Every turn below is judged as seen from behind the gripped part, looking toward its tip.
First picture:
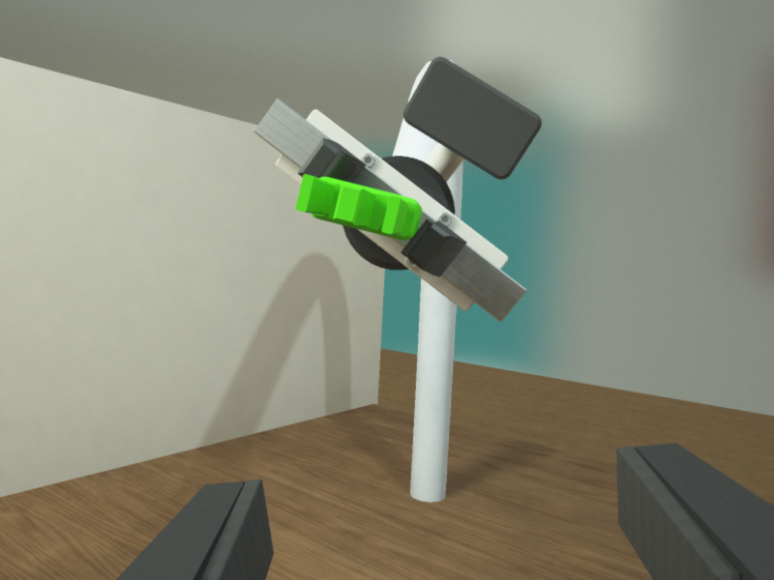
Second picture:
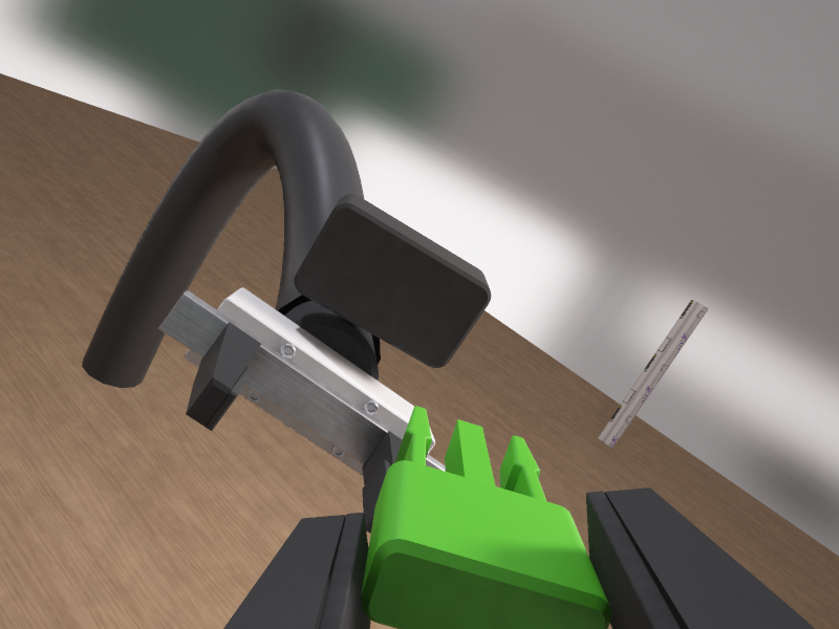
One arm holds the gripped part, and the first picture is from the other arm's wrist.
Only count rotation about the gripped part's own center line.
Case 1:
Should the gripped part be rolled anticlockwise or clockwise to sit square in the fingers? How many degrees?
anticlockwise, 23.3°
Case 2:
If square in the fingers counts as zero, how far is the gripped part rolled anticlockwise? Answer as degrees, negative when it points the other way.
-23.3
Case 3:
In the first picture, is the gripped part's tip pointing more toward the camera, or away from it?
toward
